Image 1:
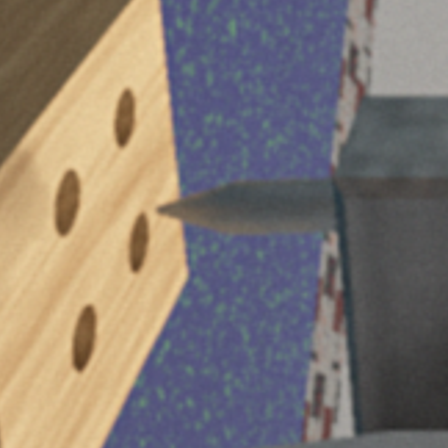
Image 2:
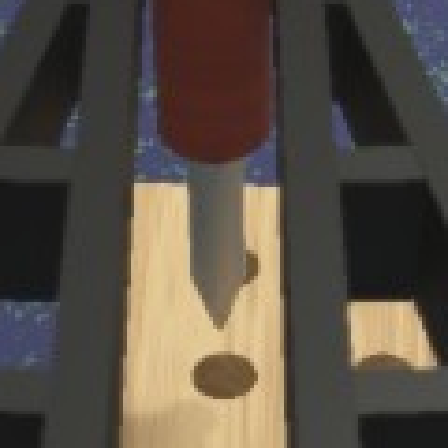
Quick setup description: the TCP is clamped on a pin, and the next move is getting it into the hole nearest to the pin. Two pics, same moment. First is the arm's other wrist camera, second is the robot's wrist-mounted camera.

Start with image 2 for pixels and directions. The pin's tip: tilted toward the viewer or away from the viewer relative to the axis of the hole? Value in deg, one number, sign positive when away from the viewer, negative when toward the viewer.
-1
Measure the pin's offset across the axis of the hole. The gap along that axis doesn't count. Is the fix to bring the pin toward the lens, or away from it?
Away from the lens, 1.9 mm.
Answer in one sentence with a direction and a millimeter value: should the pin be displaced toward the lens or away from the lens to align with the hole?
It should be displaced 1.9 mm away from the lens.
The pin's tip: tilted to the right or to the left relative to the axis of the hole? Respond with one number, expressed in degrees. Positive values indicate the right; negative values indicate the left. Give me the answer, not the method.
+1
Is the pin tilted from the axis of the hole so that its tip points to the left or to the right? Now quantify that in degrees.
right, 1°
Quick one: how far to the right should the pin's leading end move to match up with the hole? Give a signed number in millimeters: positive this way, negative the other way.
+0.5
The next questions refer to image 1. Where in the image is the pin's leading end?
(156, 210)
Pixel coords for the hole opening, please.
(67, 202)
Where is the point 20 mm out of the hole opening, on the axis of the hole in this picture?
(254, 203)
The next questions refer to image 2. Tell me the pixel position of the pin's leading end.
(219, 327)
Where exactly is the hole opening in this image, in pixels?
(224, 375)
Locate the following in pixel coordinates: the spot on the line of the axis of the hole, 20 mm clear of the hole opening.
(225, 252)
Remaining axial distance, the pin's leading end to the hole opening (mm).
10.3 mm
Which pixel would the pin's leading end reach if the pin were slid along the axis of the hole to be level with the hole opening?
(219, 388)
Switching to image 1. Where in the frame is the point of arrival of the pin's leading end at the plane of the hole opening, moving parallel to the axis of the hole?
(59, 209)
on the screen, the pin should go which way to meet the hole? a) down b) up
b
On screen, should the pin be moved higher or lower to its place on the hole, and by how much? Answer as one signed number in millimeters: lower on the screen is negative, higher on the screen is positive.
+0.7 mm
